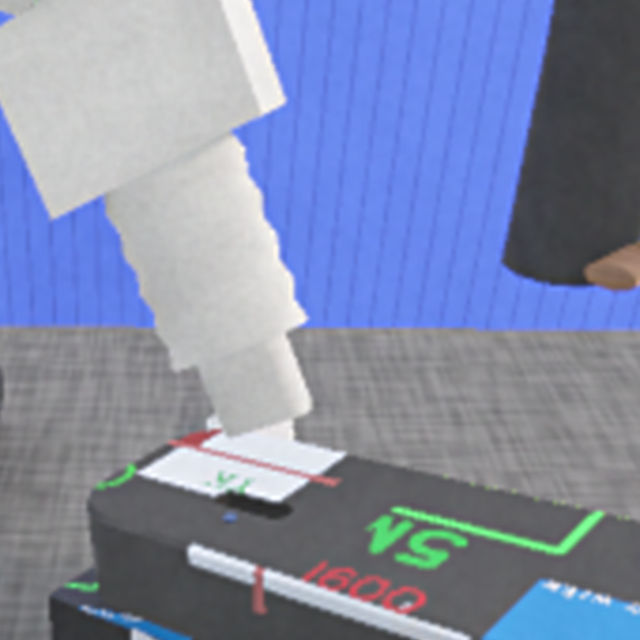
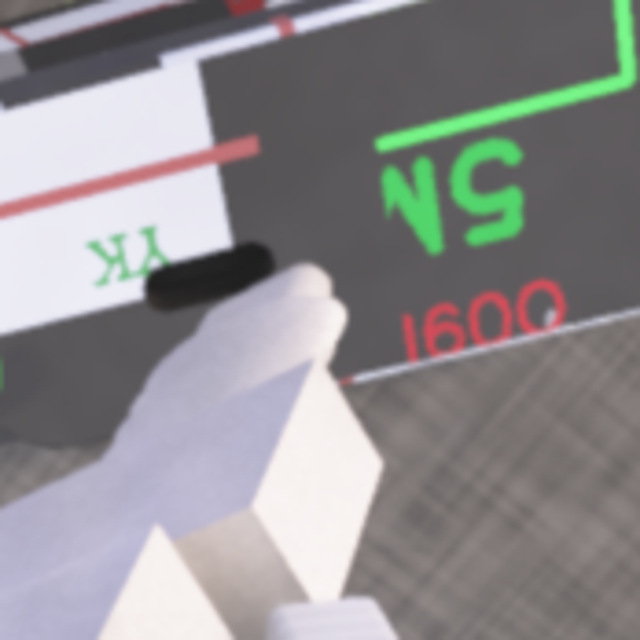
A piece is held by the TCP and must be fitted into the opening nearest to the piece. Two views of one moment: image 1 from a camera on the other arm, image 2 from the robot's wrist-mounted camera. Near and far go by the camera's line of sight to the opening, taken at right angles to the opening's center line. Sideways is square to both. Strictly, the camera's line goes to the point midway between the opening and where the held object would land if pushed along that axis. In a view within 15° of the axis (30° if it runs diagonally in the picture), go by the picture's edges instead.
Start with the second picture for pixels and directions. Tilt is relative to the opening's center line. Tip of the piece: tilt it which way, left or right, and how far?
21° to the left

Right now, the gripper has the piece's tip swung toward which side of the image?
Right

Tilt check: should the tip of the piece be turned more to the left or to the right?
left

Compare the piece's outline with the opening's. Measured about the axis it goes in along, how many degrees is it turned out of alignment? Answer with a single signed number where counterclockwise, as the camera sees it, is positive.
+20 degrees

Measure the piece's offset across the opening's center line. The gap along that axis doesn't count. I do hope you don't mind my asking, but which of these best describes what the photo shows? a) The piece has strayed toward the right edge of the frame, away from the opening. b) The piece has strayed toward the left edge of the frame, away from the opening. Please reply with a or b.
a
